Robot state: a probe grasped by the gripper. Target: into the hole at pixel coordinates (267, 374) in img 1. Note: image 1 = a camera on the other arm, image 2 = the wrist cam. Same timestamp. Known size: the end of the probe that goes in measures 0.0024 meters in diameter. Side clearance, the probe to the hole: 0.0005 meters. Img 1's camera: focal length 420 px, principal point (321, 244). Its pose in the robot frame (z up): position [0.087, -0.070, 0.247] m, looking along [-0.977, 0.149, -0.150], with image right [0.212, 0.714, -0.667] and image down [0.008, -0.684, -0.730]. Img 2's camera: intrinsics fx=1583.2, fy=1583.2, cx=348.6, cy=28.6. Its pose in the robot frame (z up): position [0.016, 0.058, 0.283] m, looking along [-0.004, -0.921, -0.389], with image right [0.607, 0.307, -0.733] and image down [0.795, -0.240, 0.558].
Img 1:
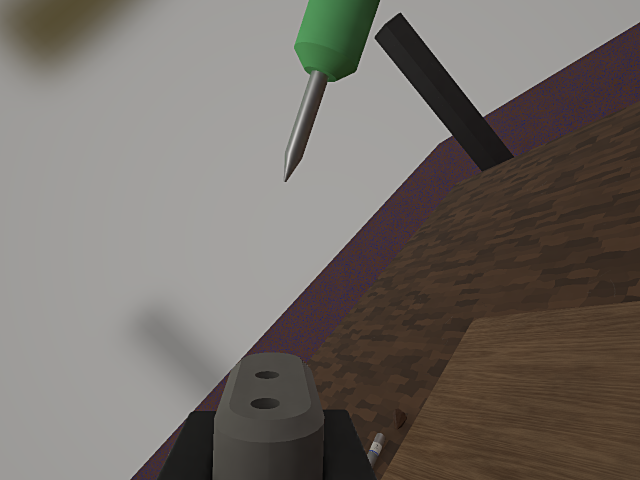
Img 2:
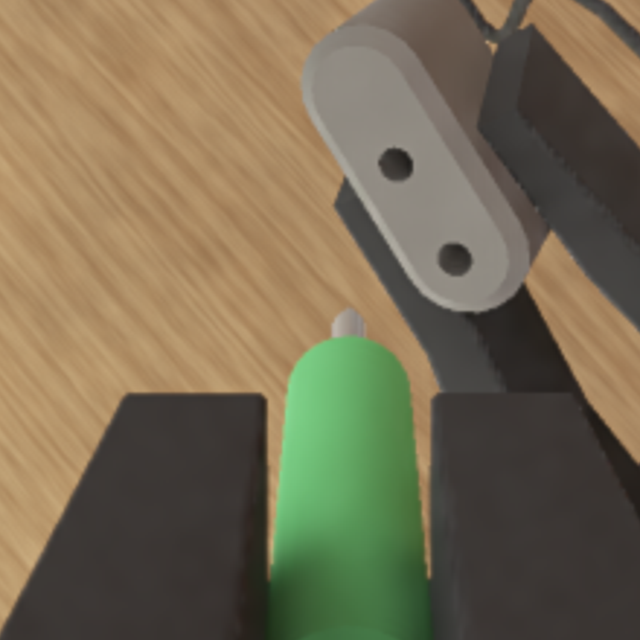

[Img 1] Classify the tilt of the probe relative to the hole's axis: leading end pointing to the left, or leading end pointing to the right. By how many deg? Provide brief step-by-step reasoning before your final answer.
Leading end at (284, 181)
20 mm back along its center line: (335, 28)
If it were straight, that would be at (289, 26)
The difference has a component of 44.7 px to the right
At about 7.88 px/mm, that's 44.7 / 7.88 = 5.7 mm
Its back end leans asin(5.7 / 20) = 17° that way, so its leading end points to the left
=> 17° left
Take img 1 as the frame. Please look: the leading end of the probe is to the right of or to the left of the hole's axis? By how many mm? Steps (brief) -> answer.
Leading end at (284, 181), hole at (267, 374)
Gap along the axis ≈ 26.3 mm
Pushed straight in, it lands at (278, 385)
Its miss has a component of 11.7 px to the right
Scale that way ≈ 7.49 px/mm
Offset = 11.7 / 7.49 = 1.6 mm
=> 1.6 mm right
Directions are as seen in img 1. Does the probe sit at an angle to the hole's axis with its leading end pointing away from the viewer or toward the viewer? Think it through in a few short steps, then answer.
If it were straight, the probe would be seen about 98° from end-on
It's seen about 91° from end-on
Its back end leans 98 - 91 = 7° toward the viewer, so its leading end points away from the viewer
=> away
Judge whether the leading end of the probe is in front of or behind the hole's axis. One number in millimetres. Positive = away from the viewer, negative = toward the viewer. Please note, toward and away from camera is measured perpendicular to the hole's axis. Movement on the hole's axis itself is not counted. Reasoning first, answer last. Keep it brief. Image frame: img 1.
Img 1: leading end at (284, 181), hole at (267, 374)
Img 2: leading end at (349, 309), hole at (396, 164)
Let g be the gap along the axis, d the offset away from img 1's camera, and s the offset to the right in img 1
s ≈ 1.6 mm
In img 1 it looks 23.8 mm out along the axis: 0.95 g + 0.3 d = 23.8
In img 2 it looks 4.8 mm across the axis (right is positive): -0.95 d + 0.3 s = 4.8
Solving: g = 26.5 mm, d = -4.5 mm
=> -4.5
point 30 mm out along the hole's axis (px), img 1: (273, 159)
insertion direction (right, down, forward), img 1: [-0.03, 1.00, 0.00]
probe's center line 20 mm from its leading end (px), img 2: (349, 418)
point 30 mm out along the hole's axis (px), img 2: (286, 286)
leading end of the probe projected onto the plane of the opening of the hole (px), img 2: (435, 198)
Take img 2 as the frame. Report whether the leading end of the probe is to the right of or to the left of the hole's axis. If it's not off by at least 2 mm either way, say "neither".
right
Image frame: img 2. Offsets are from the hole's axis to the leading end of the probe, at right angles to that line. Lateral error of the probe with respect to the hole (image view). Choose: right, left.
Right
